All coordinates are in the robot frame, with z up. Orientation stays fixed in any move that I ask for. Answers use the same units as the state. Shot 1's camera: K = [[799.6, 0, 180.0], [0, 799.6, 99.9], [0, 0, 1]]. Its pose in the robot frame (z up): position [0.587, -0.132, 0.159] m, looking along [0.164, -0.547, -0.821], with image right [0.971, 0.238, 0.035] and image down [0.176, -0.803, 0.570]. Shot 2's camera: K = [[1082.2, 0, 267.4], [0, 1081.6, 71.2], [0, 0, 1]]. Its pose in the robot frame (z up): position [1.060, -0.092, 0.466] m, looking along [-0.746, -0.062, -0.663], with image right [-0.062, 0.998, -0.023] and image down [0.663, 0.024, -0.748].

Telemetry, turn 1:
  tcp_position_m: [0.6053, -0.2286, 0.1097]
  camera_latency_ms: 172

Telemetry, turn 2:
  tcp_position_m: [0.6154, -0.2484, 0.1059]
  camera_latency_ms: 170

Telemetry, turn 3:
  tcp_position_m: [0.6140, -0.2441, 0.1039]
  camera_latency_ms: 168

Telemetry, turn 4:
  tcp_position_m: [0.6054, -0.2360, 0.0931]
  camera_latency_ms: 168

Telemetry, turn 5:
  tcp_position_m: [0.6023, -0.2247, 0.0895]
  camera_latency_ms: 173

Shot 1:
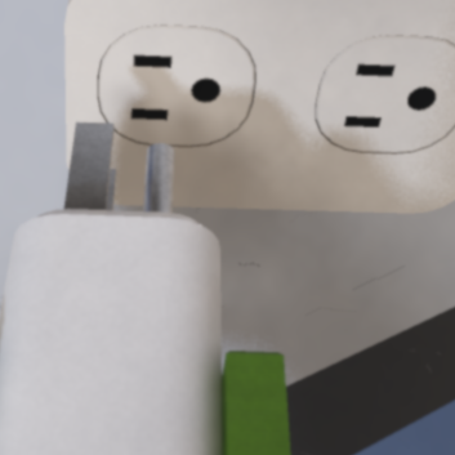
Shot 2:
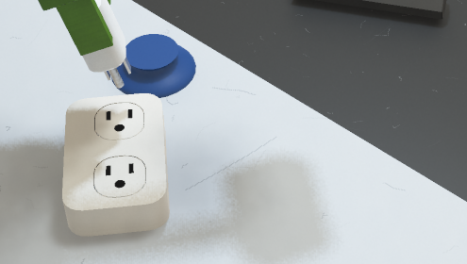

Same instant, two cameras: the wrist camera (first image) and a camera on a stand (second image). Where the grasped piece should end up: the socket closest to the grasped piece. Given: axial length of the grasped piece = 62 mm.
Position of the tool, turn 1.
[0.6053, -0.2286, 0.1097]
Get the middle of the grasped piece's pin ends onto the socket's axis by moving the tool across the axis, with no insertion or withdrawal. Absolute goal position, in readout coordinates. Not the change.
[0.6123, -0.2262, 0.0895]
